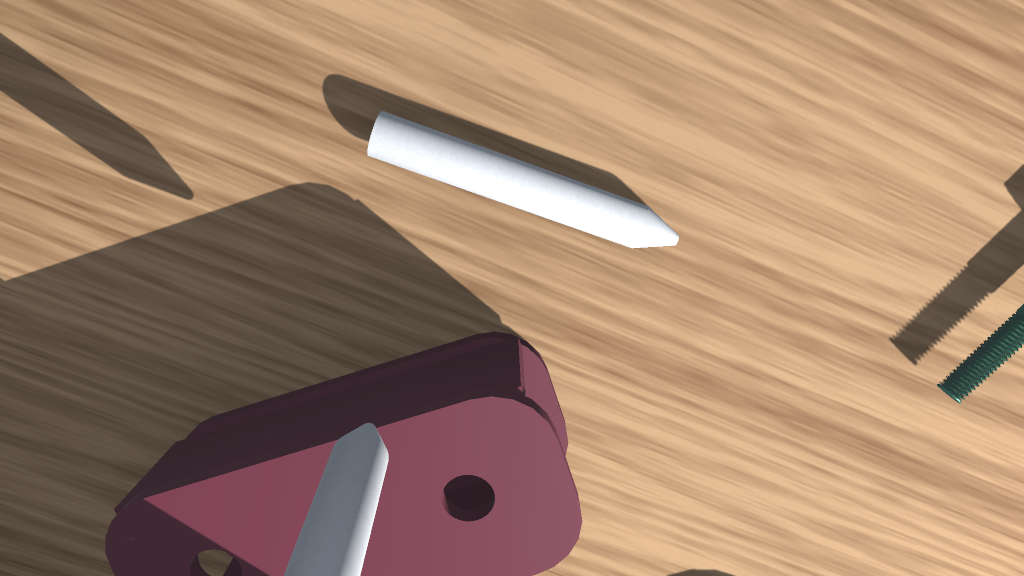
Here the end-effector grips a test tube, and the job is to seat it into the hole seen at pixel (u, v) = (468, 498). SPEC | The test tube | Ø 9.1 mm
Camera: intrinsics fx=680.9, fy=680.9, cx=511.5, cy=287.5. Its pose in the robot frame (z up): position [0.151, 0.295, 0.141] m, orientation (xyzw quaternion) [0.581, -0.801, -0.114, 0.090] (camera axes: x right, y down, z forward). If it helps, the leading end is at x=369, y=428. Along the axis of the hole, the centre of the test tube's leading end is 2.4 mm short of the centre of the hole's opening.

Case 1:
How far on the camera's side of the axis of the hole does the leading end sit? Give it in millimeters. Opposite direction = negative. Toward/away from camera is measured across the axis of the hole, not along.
11
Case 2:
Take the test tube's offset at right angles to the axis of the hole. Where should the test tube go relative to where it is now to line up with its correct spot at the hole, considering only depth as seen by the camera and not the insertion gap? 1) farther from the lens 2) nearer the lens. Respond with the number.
1
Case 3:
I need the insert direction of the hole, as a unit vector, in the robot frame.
[0.00, 0.00, -1.00]
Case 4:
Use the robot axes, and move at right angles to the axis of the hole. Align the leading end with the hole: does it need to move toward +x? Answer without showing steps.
no
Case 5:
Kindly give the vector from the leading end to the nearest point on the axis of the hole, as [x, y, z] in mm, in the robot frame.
[-20.1, -11.1, 0.0]
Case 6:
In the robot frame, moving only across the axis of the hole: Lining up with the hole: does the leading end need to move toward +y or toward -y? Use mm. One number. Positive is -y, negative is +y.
11
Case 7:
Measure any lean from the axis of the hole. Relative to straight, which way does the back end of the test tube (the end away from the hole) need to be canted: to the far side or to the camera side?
Camera side
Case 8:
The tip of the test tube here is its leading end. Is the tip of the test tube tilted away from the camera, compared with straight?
No
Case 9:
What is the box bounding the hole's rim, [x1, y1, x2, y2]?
[441, 474, 494, 521]
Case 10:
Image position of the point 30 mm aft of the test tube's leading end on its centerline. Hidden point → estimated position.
x=329, y=553
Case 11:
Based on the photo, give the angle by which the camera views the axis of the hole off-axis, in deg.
34°
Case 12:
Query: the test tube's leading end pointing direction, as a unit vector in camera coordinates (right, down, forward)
[-0.02, -0.36, 0.93]
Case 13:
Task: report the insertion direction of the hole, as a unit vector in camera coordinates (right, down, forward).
[-0.01, -0.29, 0.96]
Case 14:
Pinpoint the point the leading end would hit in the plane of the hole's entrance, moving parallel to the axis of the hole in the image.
x=371, y=421
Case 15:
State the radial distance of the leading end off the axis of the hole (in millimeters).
23 mm
